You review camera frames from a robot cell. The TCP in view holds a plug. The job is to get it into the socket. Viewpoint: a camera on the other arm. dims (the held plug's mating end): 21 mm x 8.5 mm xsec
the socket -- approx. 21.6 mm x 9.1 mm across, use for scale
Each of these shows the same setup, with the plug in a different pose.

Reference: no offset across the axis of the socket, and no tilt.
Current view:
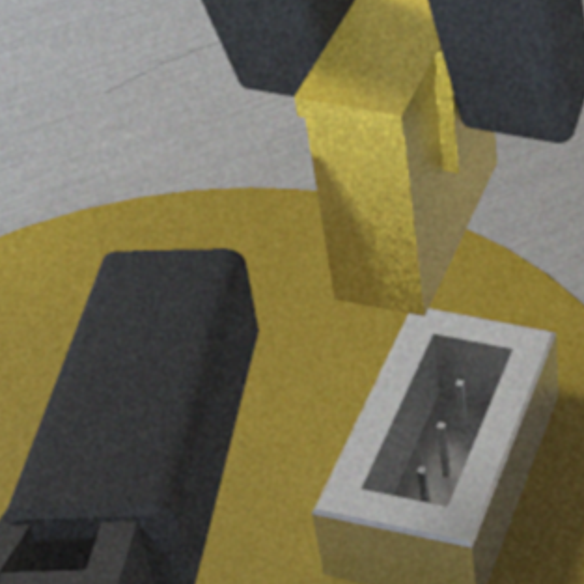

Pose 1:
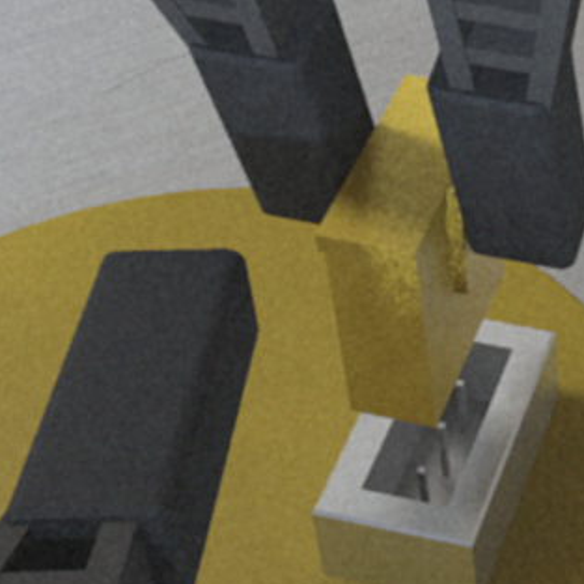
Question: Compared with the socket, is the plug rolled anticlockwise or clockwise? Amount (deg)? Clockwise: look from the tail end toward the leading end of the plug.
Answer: 0°
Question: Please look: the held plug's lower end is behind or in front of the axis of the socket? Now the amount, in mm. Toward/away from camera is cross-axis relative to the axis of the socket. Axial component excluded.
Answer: In front, 0.3 mm
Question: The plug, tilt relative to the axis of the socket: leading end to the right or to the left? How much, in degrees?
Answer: 0°
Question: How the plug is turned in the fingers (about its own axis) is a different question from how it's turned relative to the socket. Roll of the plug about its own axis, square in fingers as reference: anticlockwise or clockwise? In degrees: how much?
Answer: 0°
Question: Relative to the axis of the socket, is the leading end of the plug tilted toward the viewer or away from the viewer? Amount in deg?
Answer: 0°
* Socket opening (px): (440, 416)
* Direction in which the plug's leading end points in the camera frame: [-0.04, 0.74, 0.67]

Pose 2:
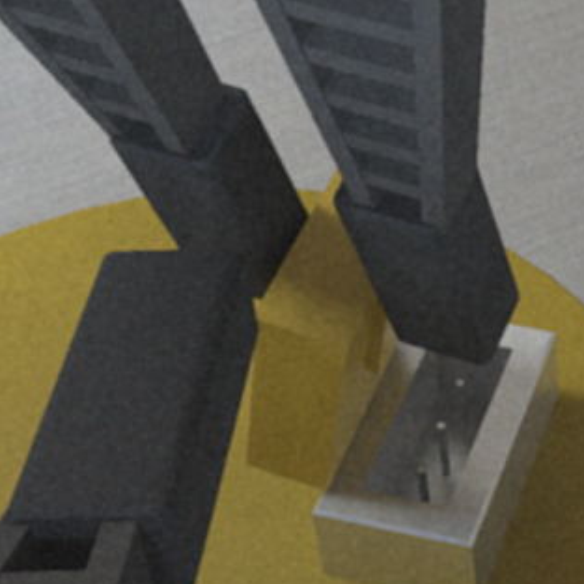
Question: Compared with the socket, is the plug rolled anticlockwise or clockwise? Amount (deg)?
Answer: 0°
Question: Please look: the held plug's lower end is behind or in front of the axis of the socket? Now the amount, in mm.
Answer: Behind, 3.8 mm
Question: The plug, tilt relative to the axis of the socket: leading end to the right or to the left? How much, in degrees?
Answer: Left, 10°
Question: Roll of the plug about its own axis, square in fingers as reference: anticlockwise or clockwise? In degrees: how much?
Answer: Anticlockwise, 7°
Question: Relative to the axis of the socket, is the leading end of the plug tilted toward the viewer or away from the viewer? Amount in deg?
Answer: Away, 6°
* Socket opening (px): (440, 416)
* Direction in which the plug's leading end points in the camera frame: [-0.23, 0.69, 0.69]

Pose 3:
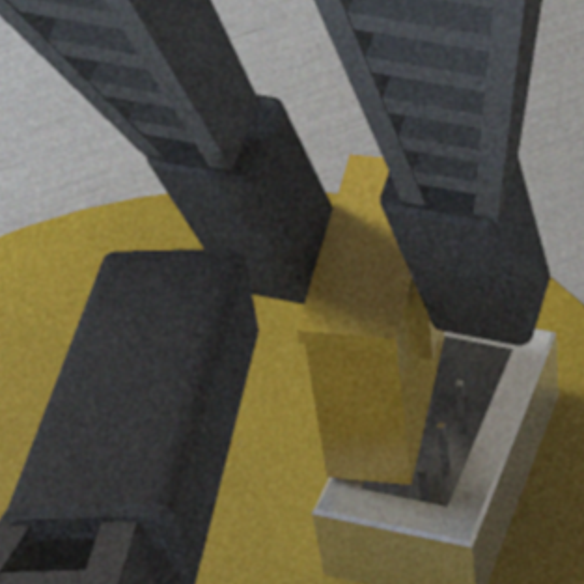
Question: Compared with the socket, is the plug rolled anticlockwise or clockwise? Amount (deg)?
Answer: Anticlockwise, 9°
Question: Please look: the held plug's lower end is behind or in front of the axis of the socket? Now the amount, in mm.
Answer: Behind, 2.7 mm
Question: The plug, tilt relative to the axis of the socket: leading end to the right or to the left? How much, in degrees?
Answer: Left, 1°
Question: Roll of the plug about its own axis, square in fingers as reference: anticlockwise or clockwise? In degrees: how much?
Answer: Anticlockwise, 9°
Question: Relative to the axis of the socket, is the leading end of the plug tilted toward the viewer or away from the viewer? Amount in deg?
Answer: Away, 4°
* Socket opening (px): (440, 416)
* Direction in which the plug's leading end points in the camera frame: [-0.07, 0.70, 0.71]

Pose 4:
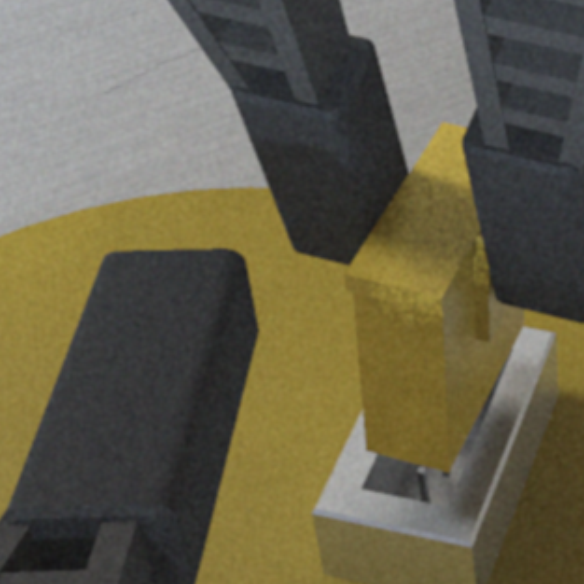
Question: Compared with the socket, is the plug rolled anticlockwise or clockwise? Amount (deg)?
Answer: Clockwise, 3°
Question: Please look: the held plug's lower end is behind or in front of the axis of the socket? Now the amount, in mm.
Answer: In front, 2.5 mm
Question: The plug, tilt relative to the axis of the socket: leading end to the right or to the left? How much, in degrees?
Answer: Left, 3°
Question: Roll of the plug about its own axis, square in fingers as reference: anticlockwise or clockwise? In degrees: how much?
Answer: 0°
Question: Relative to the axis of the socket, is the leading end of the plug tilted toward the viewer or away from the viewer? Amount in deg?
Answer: Toward, 2°
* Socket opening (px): (440, 416)
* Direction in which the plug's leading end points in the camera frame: [-0.07, 0.76, 0.64]

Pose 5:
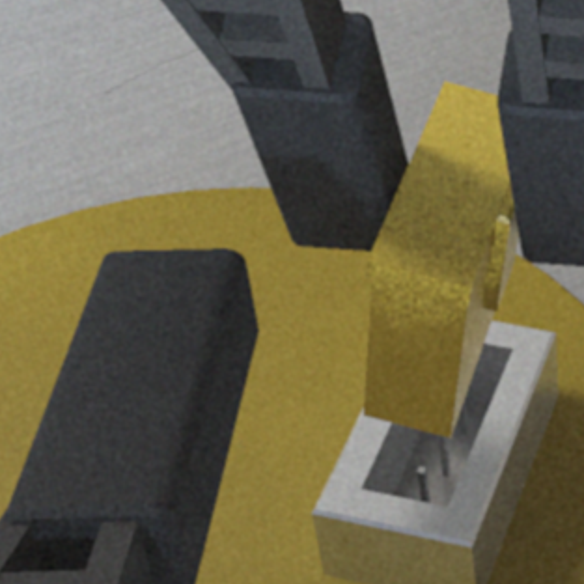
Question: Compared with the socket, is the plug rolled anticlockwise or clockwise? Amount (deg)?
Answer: Anticlockwise, 3°
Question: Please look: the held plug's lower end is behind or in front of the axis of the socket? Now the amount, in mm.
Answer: In front, 1.7 mm
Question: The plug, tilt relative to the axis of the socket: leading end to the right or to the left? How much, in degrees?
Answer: Left, 7°
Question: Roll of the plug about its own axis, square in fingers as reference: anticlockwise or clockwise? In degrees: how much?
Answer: Clockwise, 7°
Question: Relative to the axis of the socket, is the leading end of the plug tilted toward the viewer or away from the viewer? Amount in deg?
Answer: Away, 7°
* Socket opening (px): (440, 416)
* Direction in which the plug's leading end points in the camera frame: [-0.18, 0.66, 0.73]
